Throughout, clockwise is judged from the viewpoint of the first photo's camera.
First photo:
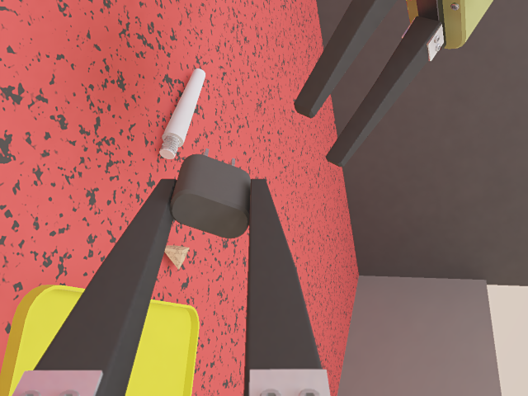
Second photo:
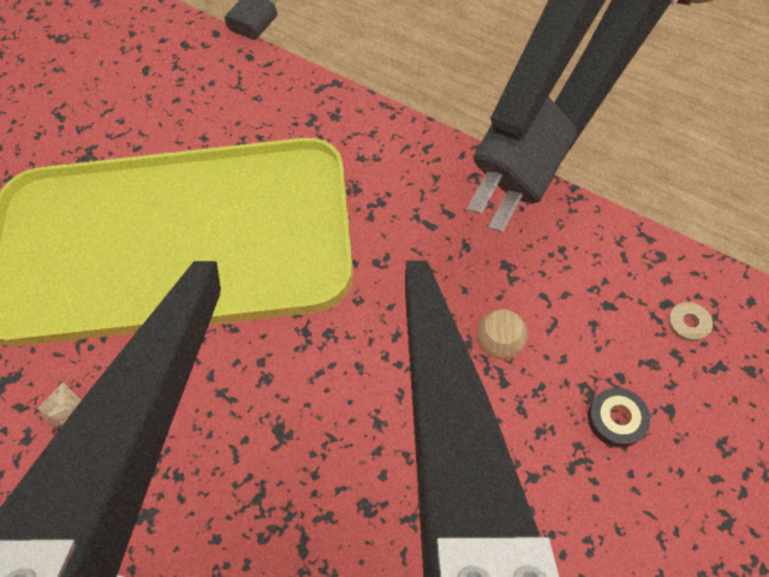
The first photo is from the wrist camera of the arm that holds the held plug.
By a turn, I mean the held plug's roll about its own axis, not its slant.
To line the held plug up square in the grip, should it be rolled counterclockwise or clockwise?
Counterclockwise

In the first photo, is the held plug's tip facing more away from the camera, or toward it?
Away

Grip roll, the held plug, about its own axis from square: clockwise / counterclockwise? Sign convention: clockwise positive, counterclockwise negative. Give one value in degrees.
23
